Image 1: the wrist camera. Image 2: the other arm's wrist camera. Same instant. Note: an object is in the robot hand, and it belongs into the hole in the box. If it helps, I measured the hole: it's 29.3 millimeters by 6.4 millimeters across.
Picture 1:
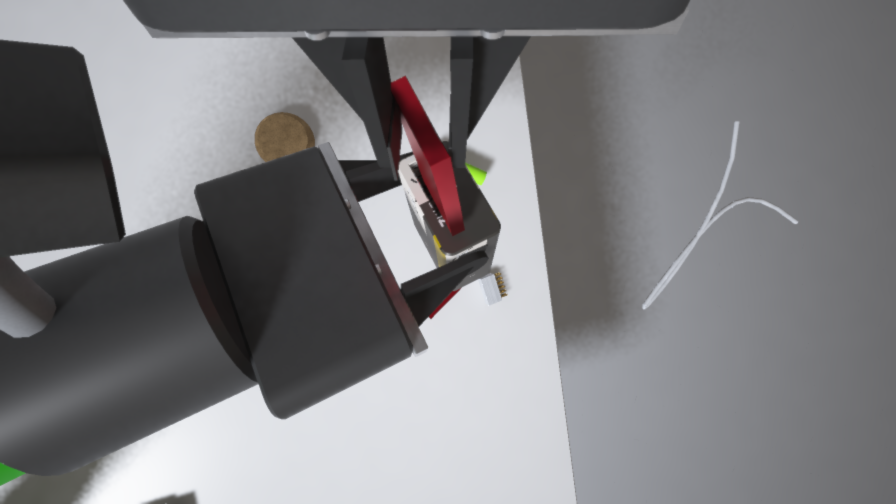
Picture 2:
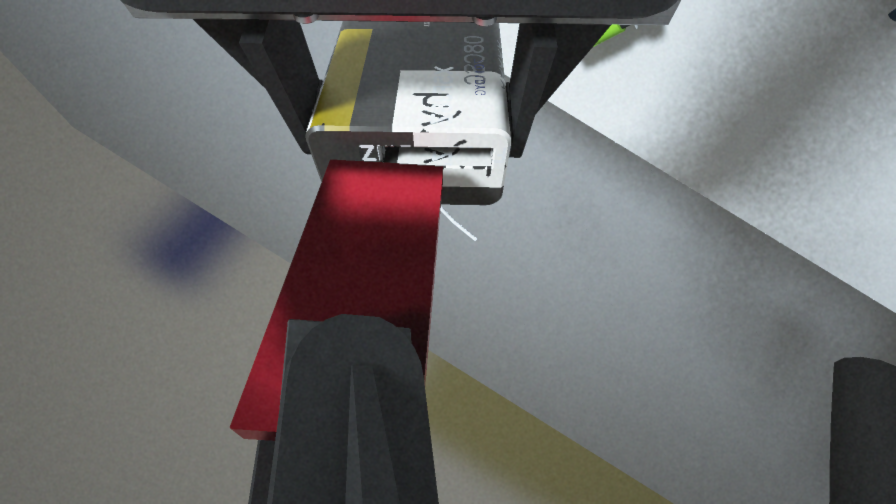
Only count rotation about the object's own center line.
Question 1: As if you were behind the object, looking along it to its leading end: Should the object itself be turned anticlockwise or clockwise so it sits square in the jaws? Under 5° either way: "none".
Clockwise

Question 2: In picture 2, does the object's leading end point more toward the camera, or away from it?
Away
